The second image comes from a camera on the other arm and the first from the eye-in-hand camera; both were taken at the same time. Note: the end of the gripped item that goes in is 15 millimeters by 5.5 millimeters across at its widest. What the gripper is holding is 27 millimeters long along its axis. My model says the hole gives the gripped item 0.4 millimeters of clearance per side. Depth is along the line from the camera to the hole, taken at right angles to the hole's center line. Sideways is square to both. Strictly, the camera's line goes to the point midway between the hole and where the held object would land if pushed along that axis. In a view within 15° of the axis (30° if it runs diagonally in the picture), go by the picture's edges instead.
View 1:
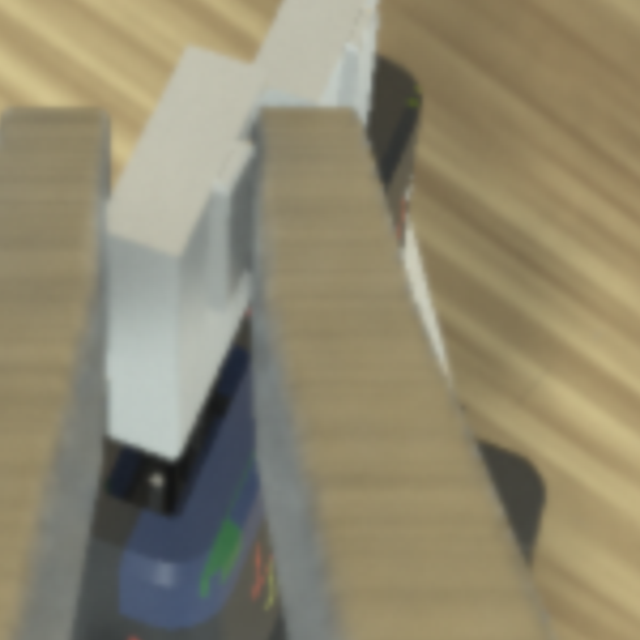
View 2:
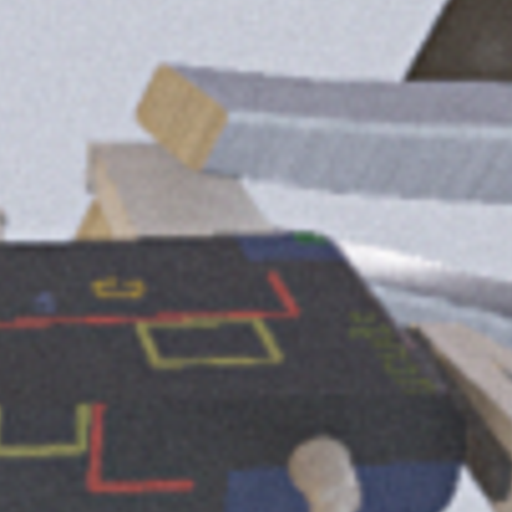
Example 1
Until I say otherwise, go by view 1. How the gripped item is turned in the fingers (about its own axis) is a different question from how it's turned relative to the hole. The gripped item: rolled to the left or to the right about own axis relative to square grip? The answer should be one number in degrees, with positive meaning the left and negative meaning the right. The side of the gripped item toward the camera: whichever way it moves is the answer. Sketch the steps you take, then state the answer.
Across its tip, its midline runs from [145, 354] to [214, 378]
Square in the fingers, that would run from [142, 366] to [217, 366]
So it's rolled about 22° to the left
Answer: 22

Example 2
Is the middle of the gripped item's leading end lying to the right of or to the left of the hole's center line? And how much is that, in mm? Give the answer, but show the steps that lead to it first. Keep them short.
Tip at [180, 366], hole at [179, 420]
Gap along the axis ≈ 7.9 mm
Pushed straight in, it lands at [178, 422]
Its miss has a component of 0.6 px to the left
Scale that way ≈ 13.16 px/mm
Offset = 0.6 / 13.16 = 0.0 mm
Answer: 0.0 mm
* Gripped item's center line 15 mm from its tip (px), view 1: [182, 250]
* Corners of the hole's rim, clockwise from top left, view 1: [179, 325], [254, 351], [178, 522], [100, 493]
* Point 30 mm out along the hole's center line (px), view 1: [185, 189]
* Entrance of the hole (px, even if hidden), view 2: [221, 289]
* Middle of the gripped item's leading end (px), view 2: [204, 257]
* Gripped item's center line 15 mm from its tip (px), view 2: [174, 202]
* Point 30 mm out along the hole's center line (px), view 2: [160, 179]
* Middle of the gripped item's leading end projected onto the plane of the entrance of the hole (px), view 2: [222, 289]
